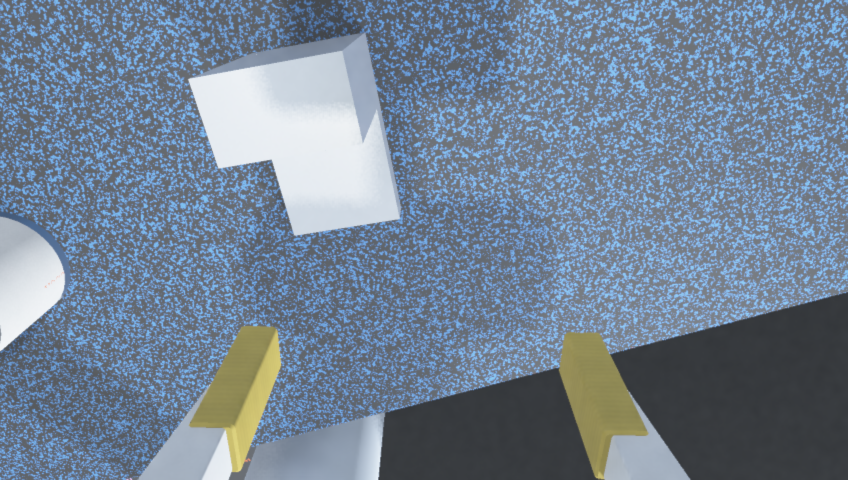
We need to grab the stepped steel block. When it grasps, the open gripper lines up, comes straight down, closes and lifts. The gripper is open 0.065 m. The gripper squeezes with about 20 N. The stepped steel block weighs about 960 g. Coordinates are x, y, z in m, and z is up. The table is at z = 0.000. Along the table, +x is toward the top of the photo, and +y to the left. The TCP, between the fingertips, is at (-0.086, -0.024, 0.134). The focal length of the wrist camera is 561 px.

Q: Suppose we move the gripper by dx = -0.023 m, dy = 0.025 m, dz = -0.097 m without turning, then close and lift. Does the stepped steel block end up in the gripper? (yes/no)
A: no
